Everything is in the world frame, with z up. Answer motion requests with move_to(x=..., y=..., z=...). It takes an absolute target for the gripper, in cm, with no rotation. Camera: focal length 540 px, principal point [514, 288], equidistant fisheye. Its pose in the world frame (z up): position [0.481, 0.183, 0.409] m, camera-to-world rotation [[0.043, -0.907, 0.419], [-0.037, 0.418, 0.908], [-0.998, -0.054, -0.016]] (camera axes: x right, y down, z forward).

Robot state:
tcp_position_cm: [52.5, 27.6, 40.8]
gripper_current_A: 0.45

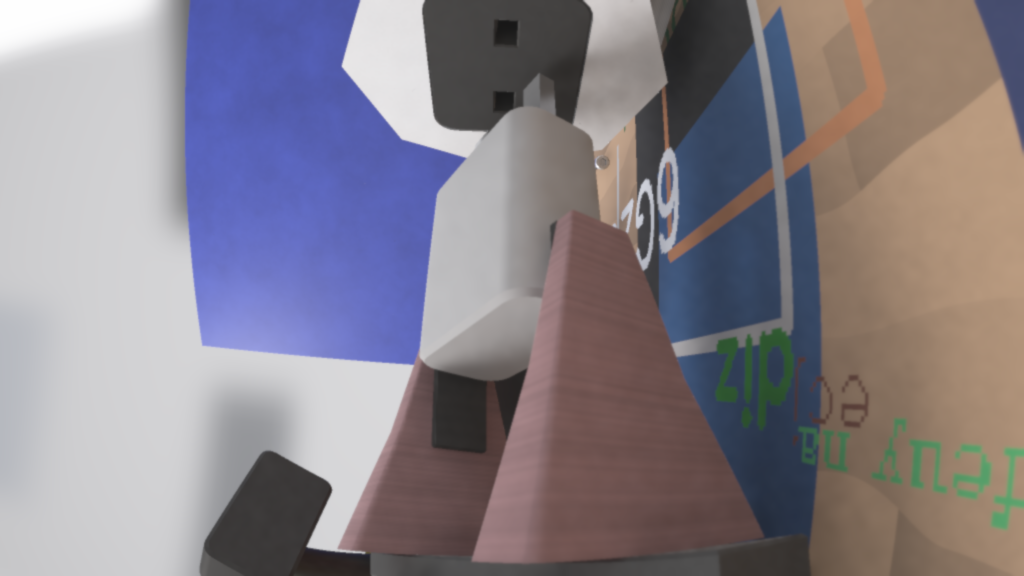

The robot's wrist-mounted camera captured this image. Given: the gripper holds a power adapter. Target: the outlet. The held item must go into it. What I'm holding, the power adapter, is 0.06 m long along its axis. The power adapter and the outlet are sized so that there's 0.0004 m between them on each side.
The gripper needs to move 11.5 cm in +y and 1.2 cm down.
move_to(x=52.5, y=39.1, z=39.6)
